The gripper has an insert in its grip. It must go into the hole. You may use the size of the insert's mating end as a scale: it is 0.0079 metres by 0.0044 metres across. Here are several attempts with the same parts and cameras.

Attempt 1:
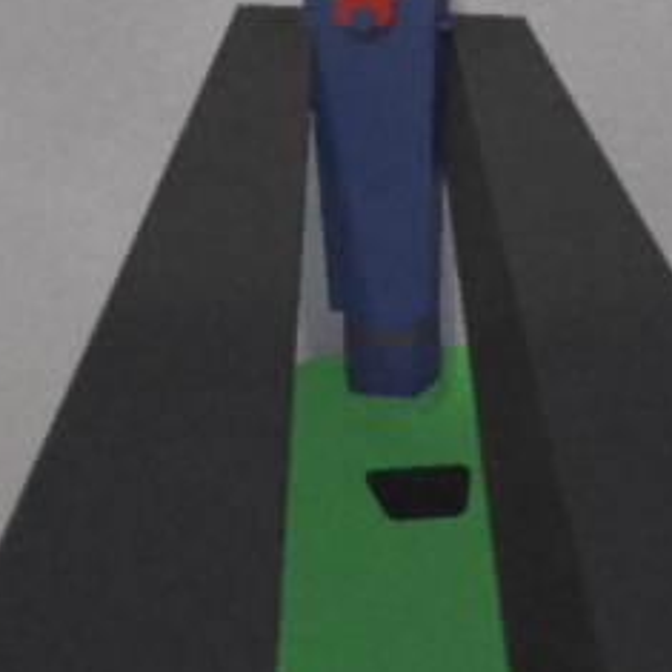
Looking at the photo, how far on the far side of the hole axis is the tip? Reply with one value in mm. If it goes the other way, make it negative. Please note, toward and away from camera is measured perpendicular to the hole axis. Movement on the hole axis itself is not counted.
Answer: +1

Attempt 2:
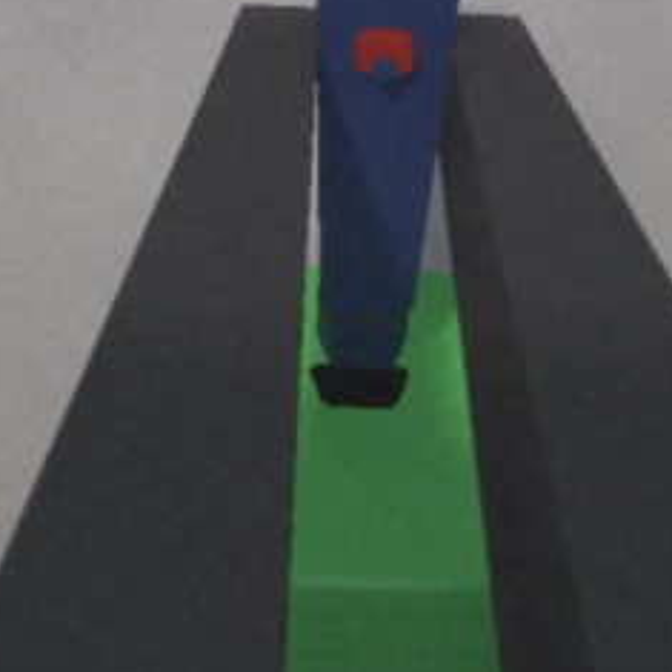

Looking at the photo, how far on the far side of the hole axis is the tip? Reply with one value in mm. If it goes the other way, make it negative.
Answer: 0

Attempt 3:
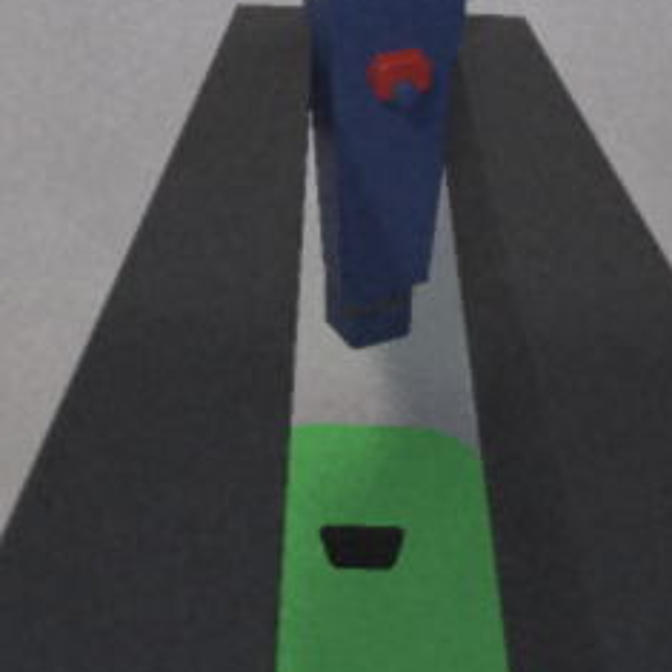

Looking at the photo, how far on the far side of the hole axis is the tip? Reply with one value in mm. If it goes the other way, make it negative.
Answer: -2

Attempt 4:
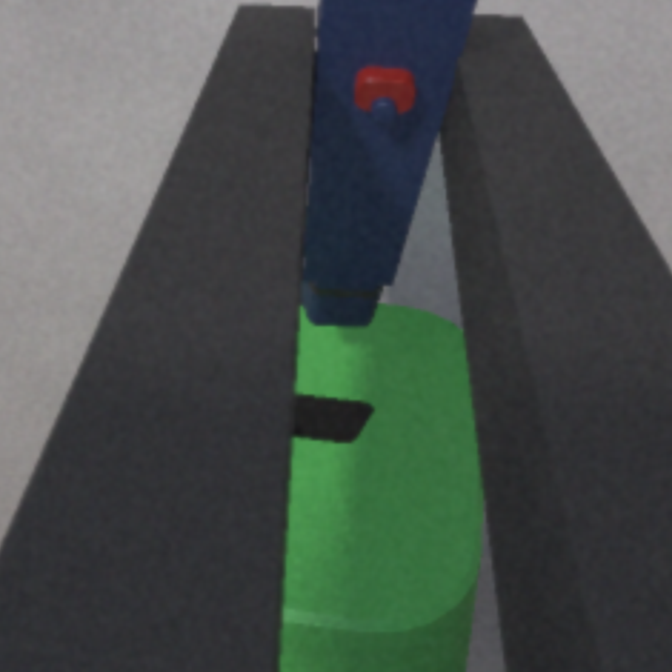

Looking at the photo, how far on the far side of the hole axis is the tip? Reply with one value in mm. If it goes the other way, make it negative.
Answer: +6

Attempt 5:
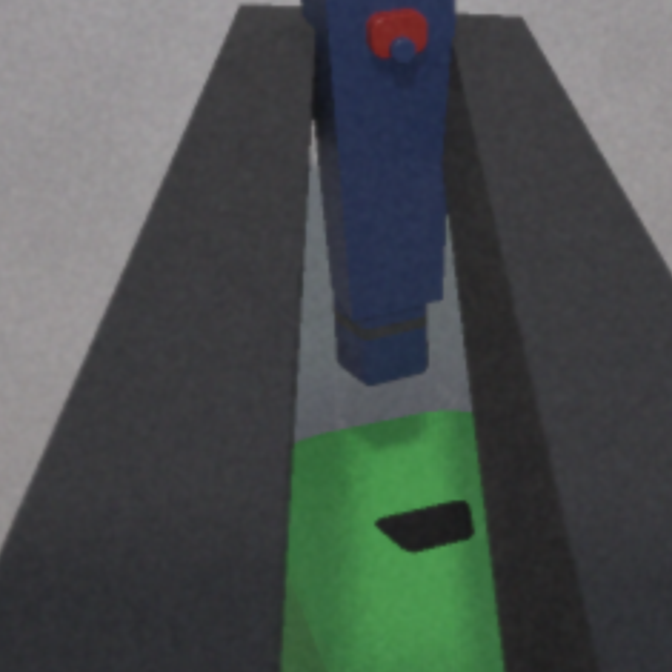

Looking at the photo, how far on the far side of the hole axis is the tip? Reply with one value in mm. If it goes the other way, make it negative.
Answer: -1

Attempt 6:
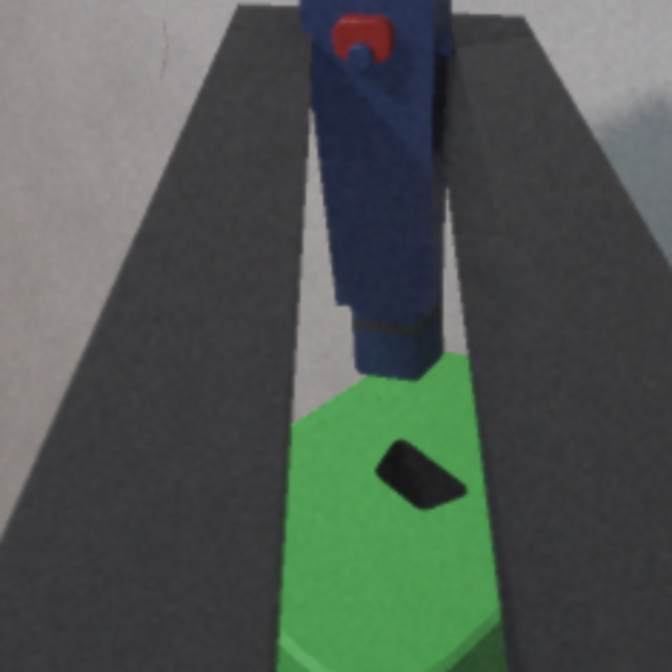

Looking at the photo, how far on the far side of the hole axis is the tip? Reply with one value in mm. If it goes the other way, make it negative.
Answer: -3

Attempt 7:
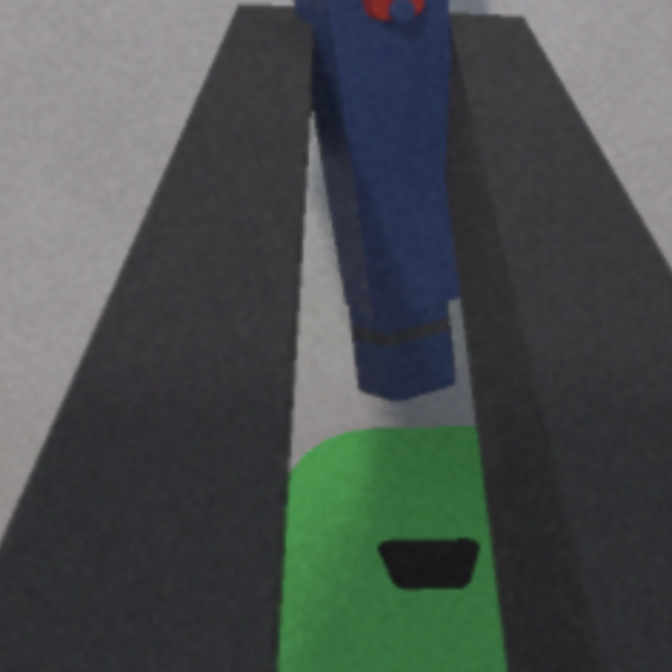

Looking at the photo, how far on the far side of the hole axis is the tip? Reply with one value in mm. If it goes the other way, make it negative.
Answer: -2

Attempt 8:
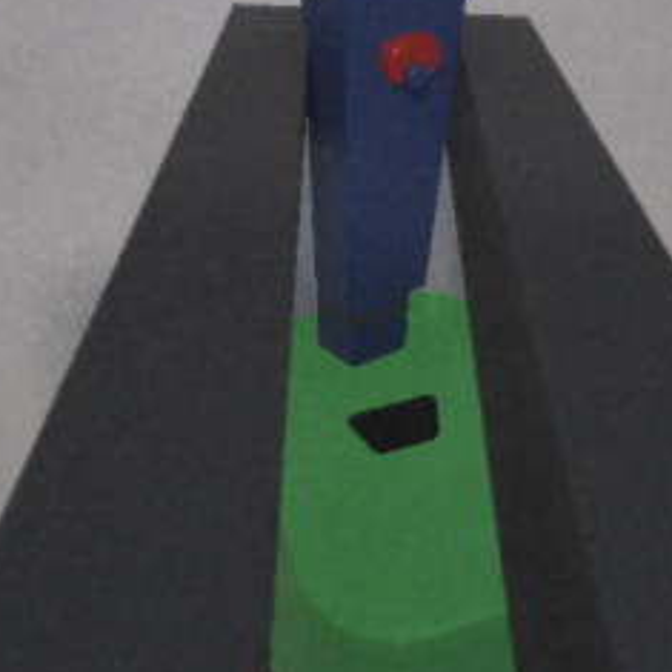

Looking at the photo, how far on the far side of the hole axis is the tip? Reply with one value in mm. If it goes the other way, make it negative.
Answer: -2
